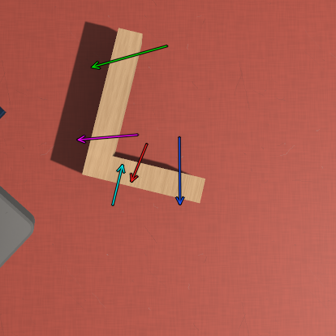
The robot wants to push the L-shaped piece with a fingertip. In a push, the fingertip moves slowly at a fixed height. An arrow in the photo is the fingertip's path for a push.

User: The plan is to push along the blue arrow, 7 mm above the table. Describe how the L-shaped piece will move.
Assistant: It slides, and turns clockwise by about 25° (seen from above).
